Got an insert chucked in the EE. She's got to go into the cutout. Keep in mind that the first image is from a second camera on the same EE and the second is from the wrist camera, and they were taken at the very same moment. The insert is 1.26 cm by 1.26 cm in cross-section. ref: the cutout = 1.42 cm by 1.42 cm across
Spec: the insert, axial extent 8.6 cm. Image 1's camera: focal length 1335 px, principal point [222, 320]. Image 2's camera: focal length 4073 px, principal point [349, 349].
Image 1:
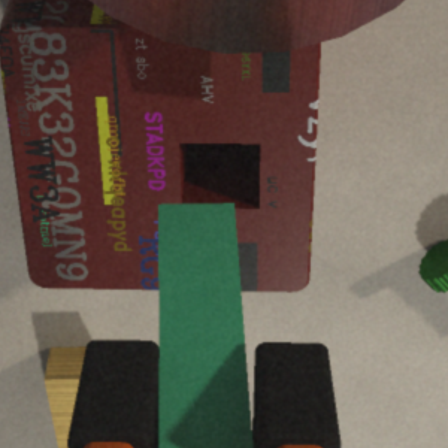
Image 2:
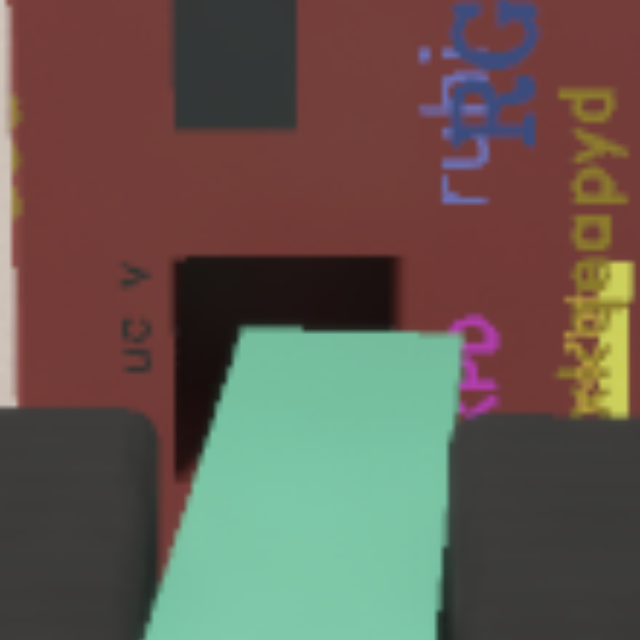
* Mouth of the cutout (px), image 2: [288, 369]
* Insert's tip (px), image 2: [350, 437]
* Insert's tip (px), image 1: [196, 234]
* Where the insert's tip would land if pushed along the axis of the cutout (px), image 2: [344, 373]

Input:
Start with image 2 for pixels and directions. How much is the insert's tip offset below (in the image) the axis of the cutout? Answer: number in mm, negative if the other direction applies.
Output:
0.3

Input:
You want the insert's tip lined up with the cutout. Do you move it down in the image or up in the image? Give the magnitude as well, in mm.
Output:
Up, 0.3 mm
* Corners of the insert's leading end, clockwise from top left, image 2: [243, 328], [462, 334], [457, 545], [241, 539]
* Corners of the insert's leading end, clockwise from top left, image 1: [158, 204], [234, 203], [232, 263], [159, 264]
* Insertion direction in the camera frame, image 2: [-0.02, -0.21, 0.98]
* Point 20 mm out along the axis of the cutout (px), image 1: [216, 246]
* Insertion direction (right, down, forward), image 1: [0.03, -0.67, 0.74]
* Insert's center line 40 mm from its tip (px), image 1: [202, 399]

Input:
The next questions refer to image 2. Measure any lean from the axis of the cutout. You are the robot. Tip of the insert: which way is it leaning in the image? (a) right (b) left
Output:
a

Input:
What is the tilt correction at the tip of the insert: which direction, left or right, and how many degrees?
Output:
Left, 4.0°
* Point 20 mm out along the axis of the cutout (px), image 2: [291, 444]
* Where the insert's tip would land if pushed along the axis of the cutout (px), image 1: [200, 174]
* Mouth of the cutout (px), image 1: [220, 176]

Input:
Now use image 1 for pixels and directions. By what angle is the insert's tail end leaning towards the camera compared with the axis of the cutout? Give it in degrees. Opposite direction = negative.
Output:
1.5

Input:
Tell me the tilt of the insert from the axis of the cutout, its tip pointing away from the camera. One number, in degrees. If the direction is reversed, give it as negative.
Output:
1.5

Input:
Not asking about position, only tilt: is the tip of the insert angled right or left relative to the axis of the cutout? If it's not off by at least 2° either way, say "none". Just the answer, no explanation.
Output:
Left
